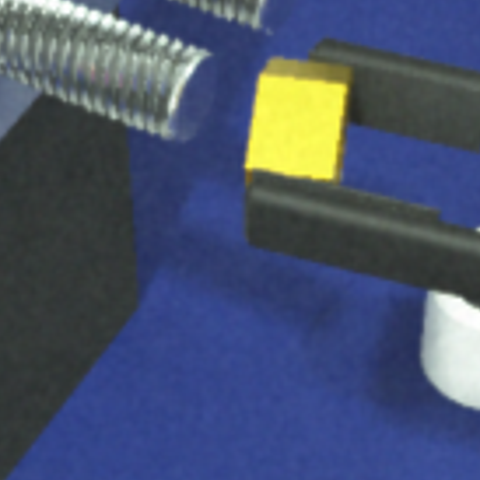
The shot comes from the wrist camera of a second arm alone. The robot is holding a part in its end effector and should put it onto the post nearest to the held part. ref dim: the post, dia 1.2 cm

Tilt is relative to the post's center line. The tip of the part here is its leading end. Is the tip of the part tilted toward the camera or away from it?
toward
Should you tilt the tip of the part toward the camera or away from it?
away
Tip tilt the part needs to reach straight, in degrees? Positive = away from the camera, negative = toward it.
+15°
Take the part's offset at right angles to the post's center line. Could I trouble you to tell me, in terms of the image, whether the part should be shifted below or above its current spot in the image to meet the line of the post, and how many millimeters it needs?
Above, 2.7 mm
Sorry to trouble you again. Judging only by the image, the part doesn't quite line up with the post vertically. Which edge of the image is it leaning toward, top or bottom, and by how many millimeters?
Bottom, 2.7 mm
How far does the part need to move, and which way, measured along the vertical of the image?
2.7 mm toward the top
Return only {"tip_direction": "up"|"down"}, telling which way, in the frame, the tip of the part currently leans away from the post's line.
{"tip_direction": "down"}
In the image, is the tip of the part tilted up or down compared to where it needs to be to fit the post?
down
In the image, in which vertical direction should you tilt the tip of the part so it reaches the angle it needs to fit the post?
Up
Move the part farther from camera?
Yes
